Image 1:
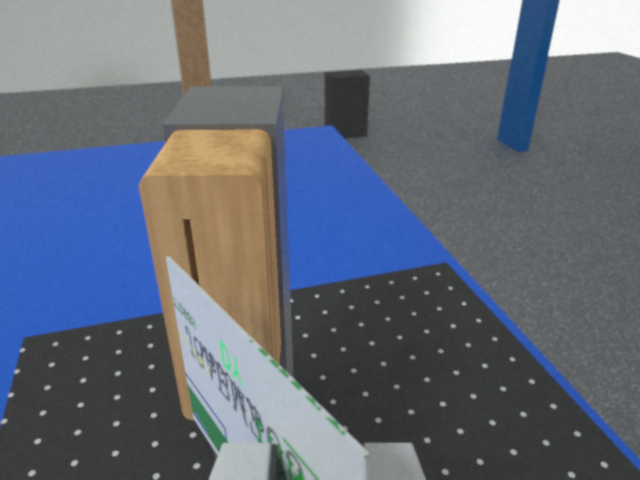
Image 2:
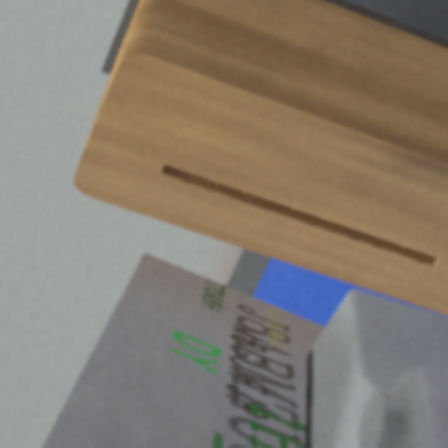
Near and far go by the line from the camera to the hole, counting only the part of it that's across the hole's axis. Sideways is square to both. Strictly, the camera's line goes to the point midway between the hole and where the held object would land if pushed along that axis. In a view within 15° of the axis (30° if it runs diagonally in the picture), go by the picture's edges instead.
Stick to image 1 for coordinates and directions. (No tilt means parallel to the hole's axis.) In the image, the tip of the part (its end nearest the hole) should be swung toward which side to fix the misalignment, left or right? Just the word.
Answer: right

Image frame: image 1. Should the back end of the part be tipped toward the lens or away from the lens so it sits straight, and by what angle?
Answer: Away from the lens, 21°

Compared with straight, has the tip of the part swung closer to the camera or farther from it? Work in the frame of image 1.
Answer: farther
